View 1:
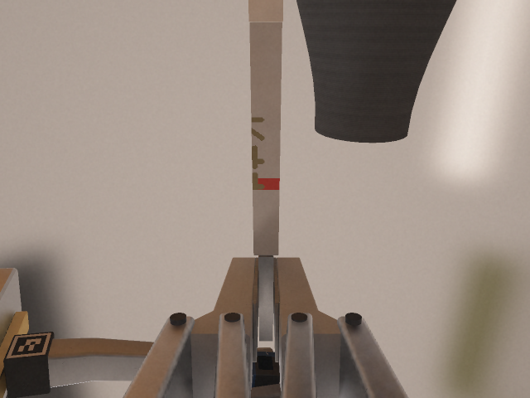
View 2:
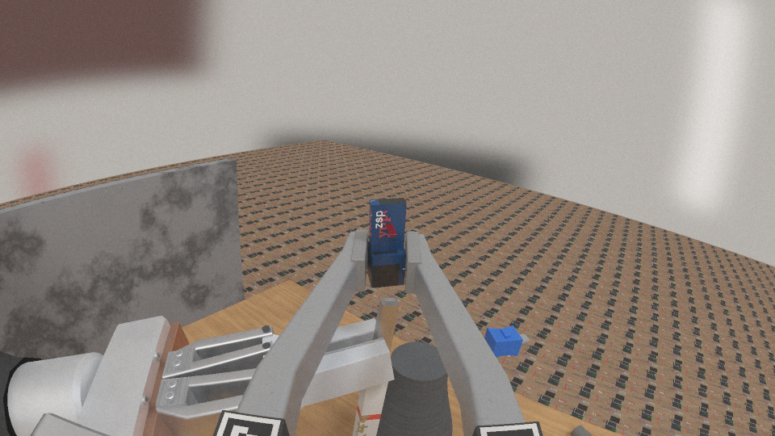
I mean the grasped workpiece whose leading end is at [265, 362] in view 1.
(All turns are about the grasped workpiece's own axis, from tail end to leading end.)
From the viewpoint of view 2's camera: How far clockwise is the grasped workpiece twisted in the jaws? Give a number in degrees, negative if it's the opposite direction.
-13
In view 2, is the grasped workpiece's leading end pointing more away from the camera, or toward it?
Away
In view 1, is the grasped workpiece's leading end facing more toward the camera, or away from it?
Toward
